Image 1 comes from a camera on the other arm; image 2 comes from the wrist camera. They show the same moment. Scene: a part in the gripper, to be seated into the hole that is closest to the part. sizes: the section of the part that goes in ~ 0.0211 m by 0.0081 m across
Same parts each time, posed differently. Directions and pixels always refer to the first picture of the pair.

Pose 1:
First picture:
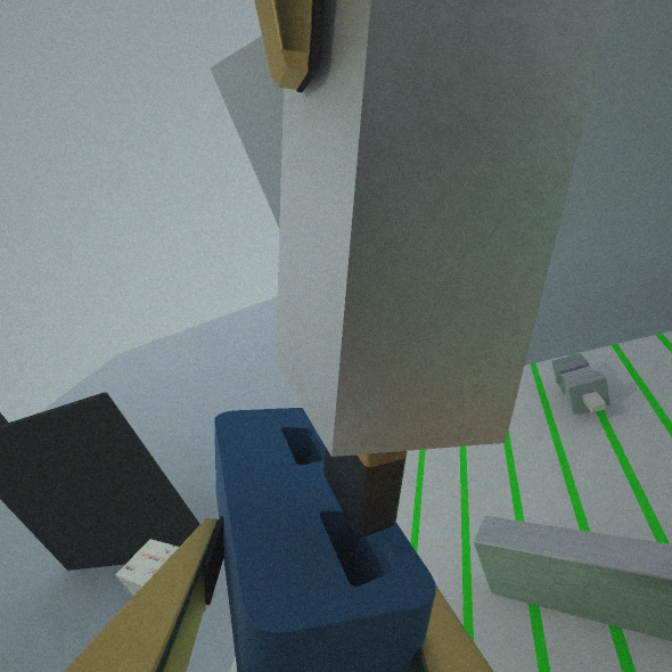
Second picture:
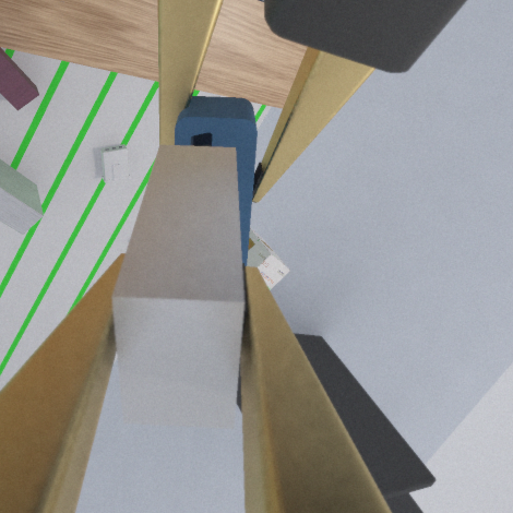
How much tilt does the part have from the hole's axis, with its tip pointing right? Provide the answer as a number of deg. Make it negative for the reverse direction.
0
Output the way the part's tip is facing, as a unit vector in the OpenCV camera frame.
[-0.07, 0.92, 0.38]

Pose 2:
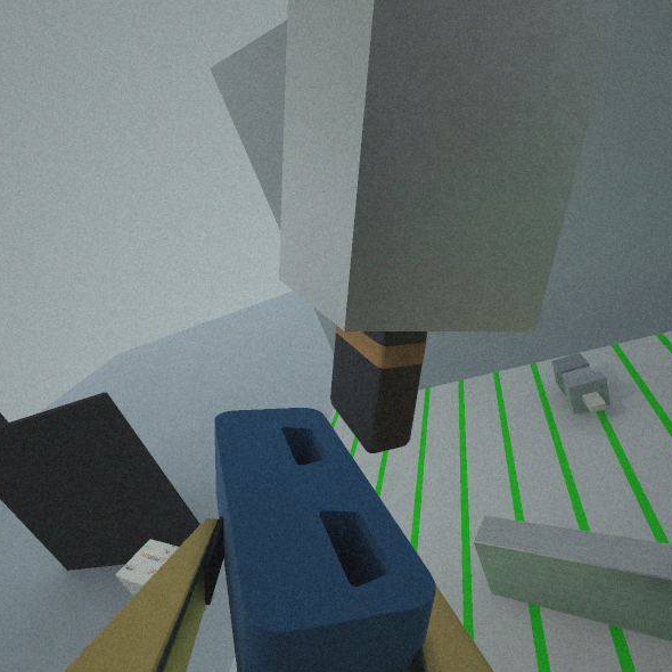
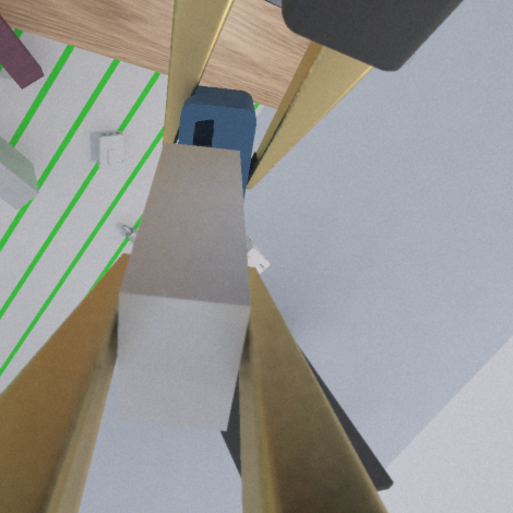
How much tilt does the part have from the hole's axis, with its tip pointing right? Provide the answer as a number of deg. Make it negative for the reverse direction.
0
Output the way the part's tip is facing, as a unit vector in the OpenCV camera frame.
[-0.07, 0.92, 0.38]

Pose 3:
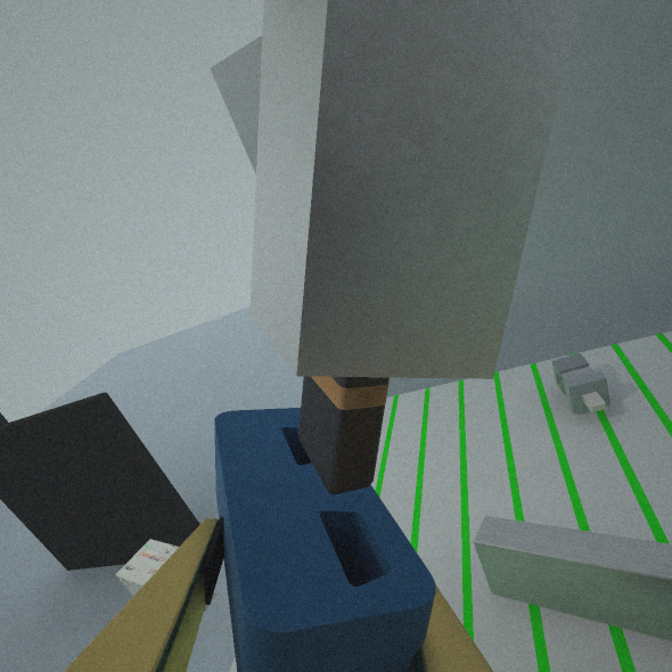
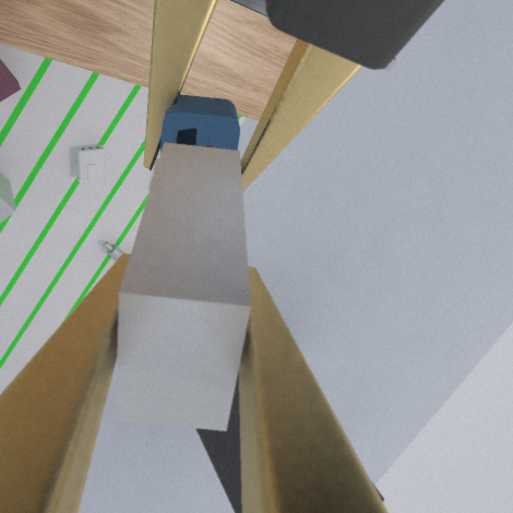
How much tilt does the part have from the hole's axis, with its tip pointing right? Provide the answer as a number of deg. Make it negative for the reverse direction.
-1
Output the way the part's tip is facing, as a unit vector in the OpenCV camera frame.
[-0.10, 0.94, 0.34]

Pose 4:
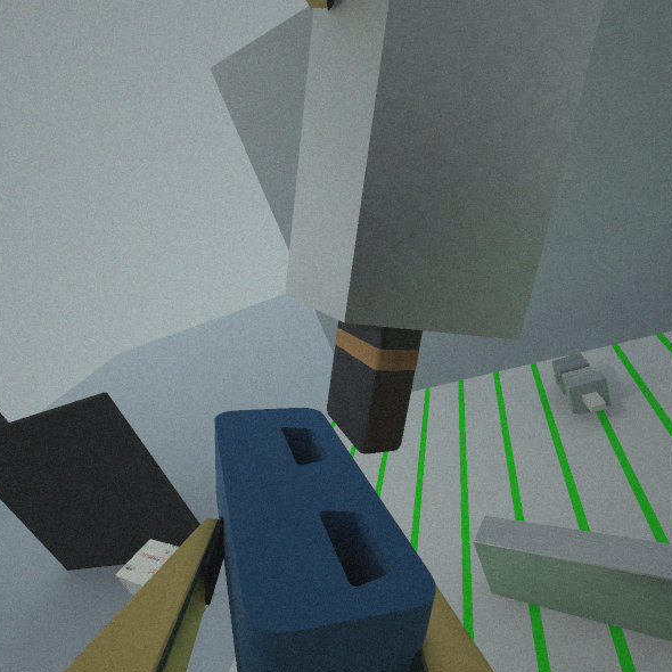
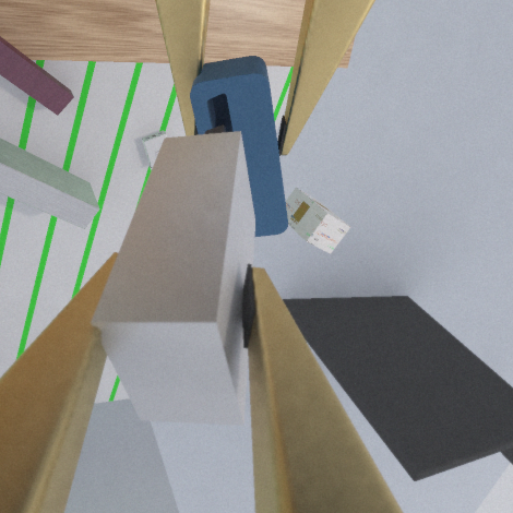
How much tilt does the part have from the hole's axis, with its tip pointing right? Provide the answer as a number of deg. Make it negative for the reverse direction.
-2
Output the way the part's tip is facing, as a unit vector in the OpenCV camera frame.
[-0.13, 0.95, 0.28]
